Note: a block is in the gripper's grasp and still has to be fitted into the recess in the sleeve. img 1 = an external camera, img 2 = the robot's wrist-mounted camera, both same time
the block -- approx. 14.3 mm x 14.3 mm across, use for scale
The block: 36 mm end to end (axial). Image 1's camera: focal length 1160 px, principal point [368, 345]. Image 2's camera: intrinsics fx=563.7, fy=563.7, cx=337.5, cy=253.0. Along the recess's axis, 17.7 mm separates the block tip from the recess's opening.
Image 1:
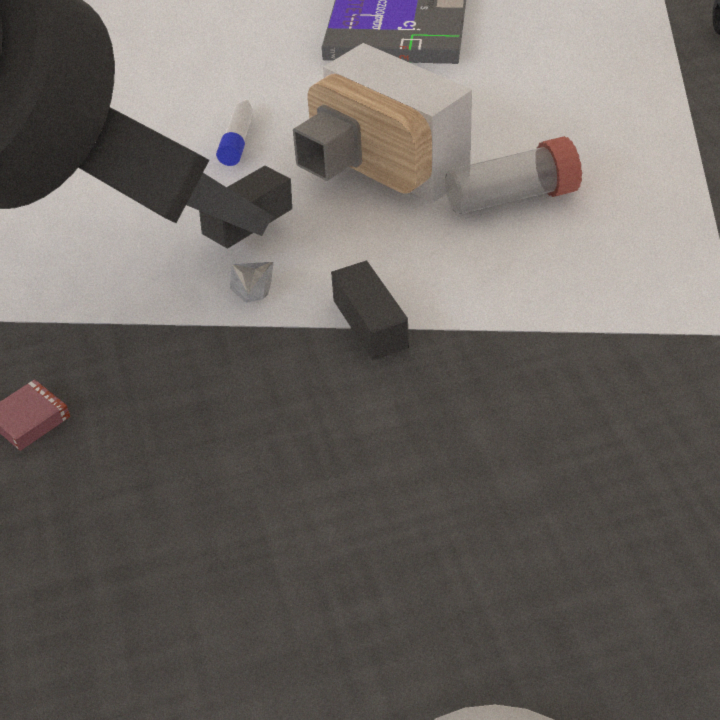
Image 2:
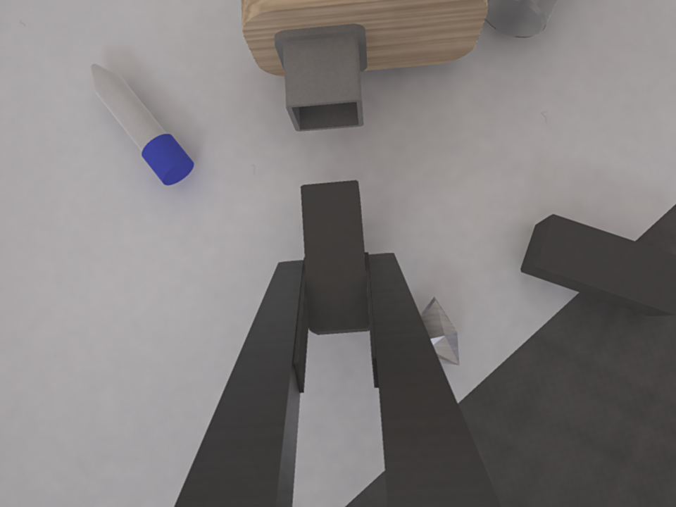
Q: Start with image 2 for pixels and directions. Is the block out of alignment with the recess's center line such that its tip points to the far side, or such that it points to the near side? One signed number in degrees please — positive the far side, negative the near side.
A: 4
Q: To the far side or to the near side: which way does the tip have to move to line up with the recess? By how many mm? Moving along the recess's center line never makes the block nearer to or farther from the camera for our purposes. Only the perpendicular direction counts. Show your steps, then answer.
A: Image 2: tip at [331, 190], recess at [326, 116]
Image 1: tip at [279, 186], recess at [310, 154]
Let g be the gap along the axis, d the offset away from image 2's camera, and s the offset to the right in image 2
s ≈ 0.1 mm
In image 2 it looks 18.5 mm out along the axis: 0.93 g + 0.36 d = 18.5
In image 1 it looks 3.9 mm across the axis (down is positive): 0.68 d + 0.73 s = 3.9
Solving: g = 17.7 mm, d = 5.6 mm
So: 5.6 mm to the near side
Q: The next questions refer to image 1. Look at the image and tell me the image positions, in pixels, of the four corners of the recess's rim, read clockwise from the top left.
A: [294, 131], [323, 145], [325, 178], [298, 163]
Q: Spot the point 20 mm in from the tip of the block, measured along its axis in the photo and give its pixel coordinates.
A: [243, 208]
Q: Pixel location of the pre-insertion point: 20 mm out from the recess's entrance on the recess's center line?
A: [274, 178]
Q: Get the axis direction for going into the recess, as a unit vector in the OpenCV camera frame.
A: [0.67, -0.54, 0.51]
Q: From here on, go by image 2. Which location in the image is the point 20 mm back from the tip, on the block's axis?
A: [337, 266]
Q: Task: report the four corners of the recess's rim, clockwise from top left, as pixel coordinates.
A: [291, 107], [356, 101], [358, 125], [300, 129]
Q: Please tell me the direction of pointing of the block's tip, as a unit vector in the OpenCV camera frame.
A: [-0.07, -0.98, 0.20]
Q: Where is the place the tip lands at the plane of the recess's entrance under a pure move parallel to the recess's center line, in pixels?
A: [327, 124]
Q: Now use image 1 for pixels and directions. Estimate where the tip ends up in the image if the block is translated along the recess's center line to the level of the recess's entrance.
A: [311, 166]
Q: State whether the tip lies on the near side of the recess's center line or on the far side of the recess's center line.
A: Far side
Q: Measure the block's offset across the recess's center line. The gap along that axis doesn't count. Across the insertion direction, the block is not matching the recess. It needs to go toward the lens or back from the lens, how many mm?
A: Toward the lens, 4.0 mm.
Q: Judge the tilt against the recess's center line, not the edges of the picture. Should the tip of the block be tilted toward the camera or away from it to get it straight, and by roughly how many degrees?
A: Toward the camera, 3°
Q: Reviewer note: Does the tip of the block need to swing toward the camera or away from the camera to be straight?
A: The tip needs to swing 3° toward the camera.
